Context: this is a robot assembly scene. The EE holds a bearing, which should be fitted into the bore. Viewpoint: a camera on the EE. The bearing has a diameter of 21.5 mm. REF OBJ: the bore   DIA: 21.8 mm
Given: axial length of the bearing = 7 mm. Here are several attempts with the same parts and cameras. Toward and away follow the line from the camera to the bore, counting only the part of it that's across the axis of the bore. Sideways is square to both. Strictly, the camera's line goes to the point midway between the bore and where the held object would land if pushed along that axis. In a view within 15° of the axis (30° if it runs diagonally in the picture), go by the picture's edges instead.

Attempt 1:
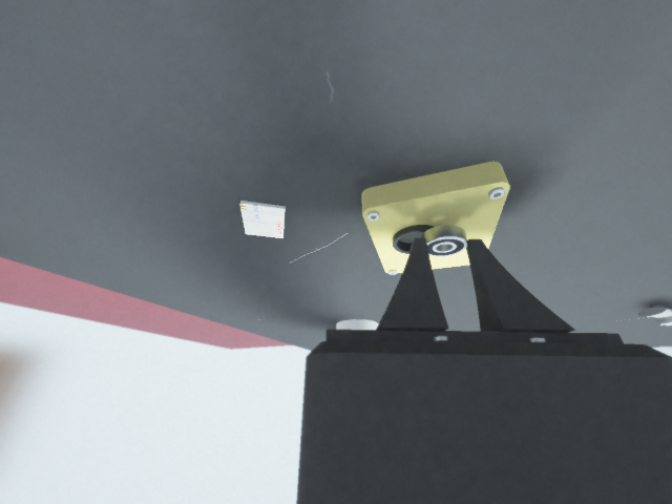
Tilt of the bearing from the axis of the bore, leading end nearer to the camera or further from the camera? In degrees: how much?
nearer, 1°
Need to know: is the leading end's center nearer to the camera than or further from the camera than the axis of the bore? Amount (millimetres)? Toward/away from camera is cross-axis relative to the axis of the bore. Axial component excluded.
nearer, 8.3 mm
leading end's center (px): [442, 236]
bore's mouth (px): [416, 243]
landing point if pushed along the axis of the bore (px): [441, 231]
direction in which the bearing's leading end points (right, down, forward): [0.06, -0.89, 0.45]

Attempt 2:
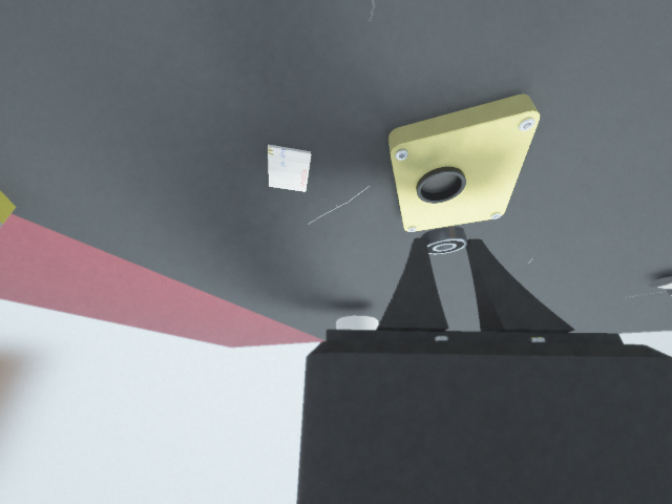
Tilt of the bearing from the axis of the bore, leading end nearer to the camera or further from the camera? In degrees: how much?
nearer, 9°
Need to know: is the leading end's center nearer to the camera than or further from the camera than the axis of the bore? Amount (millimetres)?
nearer, 2.3 mm
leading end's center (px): [442, 235]
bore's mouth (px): [441, 189]
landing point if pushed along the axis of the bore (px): [431, 188]
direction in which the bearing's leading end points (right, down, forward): [-0.04, -0.94, 0.34]

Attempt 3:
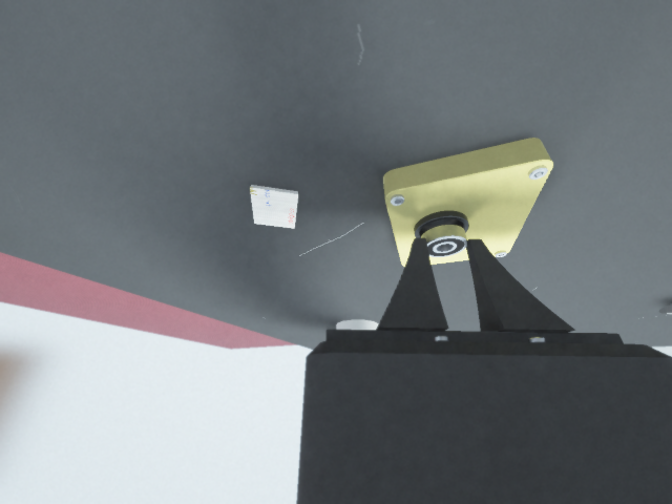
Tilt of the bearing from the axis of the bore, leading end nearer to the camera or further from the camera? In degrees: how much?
0°
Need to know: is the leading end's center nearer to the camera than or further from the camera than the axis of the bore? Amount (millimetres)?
0.0 mm
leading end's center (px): [442, 236]
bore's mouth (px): [441, 232]
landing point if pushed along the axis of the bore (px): [441, 232]
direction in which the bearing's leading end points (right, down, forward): [0.01, -0.88, 0.48]

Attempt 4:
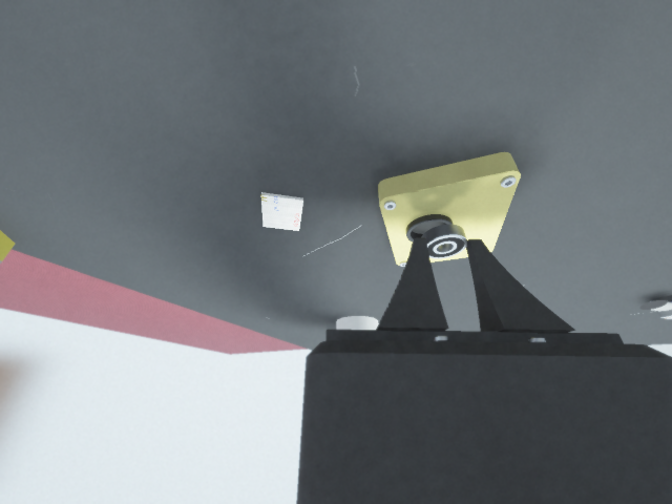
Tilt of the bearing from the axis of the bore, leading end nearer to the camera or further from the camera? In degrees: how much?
further, 2°
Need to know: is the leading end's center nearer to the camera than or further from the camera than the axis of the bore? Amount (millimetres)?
nearer, 13.8 mm
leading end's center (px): [441, 237]
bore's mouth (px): [429, 233]
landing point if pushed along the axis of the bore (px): [437, 217]
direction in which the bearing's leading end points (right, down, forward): [-0.01, -0.84, 0.54]

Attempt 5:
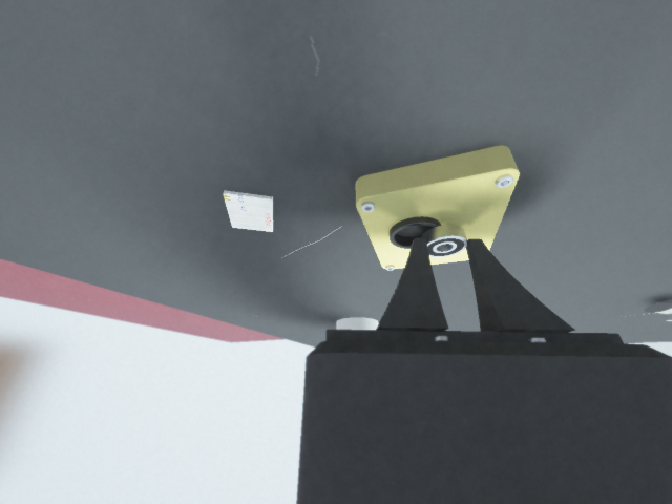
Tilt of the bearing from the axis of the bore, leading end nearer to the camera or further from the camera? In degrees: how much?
further, 1°
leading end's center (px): [442, 236]
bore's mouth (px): [415, 237]
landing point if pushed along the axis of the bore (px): [442, 235]
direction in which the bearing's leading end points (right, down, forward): [0.01, -0.88, 0.48]

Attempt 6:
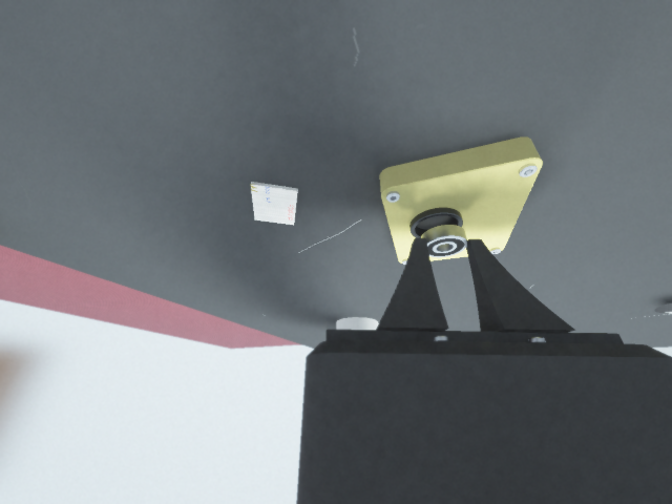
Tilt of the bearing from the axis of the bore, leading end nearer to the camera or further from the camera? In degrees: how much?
0°
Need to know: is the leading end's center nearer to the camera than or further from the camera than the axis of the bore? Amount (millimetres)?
nearer, 1.6 mm
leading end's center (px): [442, 236]
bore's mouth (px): [436, 228]
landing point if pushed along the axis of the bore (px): [440, 226]
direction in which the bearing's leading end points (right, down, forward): [0.03, -0.87, 0.48]

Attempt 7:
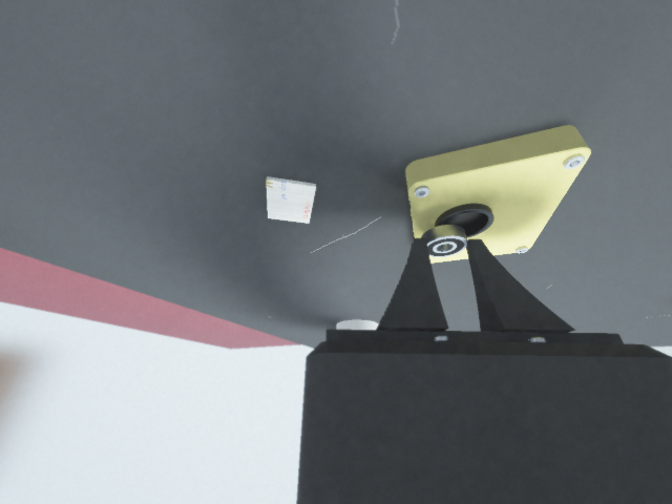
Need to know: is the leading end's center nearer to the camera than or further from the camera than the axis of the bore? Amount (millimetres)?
further, 0.7 mm
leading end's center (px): [442, 236]
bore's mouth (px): [464, 226]
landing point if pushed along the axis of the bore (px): [441, 232]
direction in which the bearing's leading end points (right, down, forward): [0.02, -0.88, 0.48]

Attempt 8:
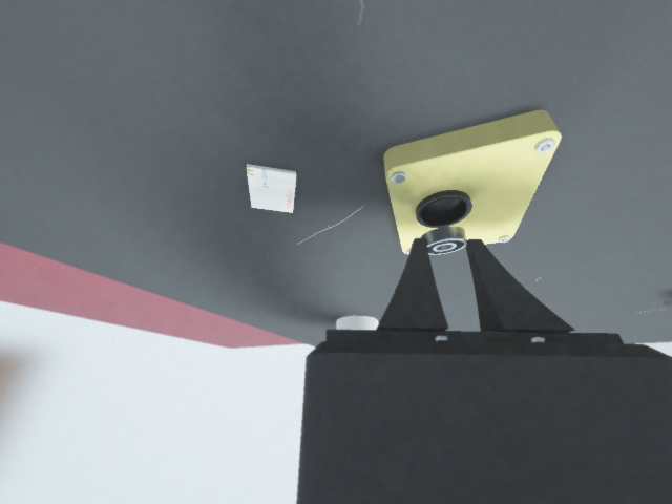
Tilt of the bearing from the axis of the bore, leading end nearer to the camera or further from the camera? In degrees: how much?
nearer, 9°
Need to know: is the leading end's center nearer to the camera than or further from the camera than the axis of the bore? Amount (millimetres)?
further, 6.6 mm
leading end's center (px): [441, 235]
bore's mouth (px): [443, 213]
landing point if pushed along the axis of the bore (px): [439, 221]
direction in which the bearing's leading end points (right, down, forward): [-0.05, -0.93, 0.36]
